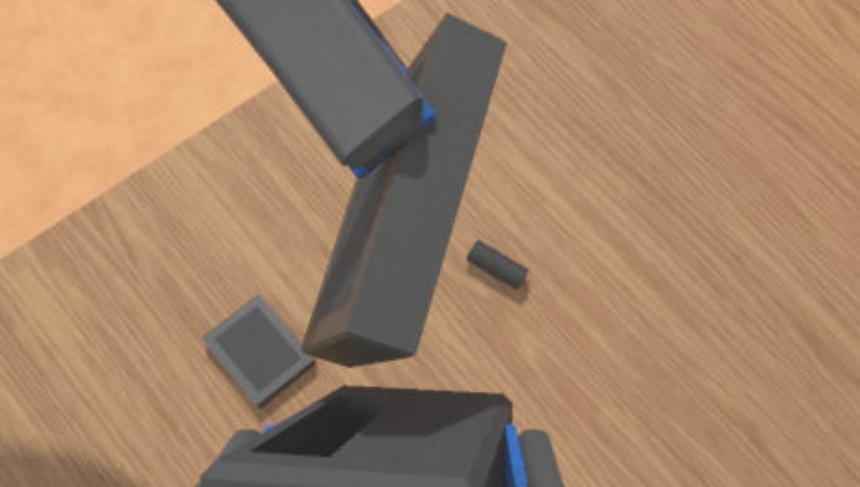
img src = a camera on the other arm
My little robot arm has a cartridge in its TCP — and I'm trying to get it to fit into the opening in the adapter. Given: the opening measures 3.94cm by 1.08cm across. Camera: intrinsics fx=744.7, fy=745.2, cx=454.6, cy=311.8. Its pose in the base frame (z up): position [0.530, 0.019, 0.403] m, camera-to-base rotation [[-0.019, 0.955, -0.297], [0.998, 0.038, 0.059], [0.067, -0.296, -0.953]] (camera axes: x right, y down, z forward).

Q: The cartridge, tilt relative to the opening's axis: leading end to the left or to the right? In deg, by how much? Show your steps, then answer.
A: Leading end at (348, 355)
30 mm back along its center line: (403, 180)
If it were straight, that would be at (351, 159)
The difference has a component of 54.2 px to the right
At about 6.39 px/mm, that's 54.2 / 6.39 = 8.5 mm
Its back end leans asin(8.5 / 30) = 16° that way, so its leading end points to the left
Answer: 16° left
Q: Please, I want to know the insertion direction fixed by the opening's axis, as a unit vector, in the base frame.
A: [0.93, 0.02, -0.37]
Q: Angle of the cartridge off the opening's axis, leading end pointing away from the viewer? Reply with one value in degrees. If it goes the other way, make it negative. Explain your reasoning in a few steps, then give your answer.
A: If it were straight, the cartridge would be seen about 82° from end-on
It's seen about 96° from end-on
Its back end leans 96 - 82 = 14° away from the viewer, so its leading end points toward the viewer
Answer: -14
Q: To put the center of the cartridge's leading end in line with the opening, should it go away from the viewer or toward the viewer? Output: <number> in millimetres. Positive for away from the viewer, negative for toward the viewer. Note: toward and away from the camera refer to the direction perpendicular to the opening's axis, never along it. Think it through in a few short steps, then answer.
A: Leading end at (348, 355), opening at (335, 420)
Gap along the axis ≈ 9.8 mm
Pushed straight in, it lands at (347, 417)
Its miss has a component of 2.6 px away from the viewer
Scale that way ≈ 1.46 px/mm
Offset = 2.6 / 1.46 = 1.8 mm
Answer: -1.8
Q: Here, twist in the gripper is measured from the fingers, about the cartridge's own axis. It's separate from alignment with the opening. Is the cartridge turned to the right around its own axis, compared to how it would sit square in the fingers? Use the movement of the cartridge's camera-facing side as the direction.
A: Yes
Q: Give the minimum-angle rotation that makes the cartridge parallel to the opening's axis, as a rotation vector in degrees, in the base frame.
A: [5, 16, 14]
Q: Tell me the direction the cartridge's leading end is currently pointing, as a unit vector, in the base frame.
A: [0.96, -0.24, -0.10]
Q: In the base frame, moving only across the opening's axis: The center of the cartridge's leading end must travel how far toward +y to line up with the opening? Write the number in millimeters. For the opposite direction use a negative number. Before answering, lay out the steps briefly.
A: Move to the right ≈ -1.9 mm, along [-0.05, 1.00, -0.08]
Move away from the viewer ≈ -1.8 mm, along [-0.37, -0.09, -0.92]
y: -1.9 × 1.0 + -1.8 × -0.09 = -1.7 mm
Answer: -1.7
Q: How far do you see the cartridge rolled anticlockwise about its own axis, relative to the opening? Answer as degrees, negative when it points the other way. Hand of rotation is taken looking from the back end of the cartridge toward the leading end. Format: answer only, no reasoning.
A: 27
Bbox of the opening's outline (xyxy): [247, 394, 398, 457]
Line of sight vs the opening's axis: 77°
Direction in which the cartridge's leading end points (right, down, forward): [-0.27, 0.94, -0.21]
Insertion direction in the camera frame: [-0.03, 1.00, 0.08]
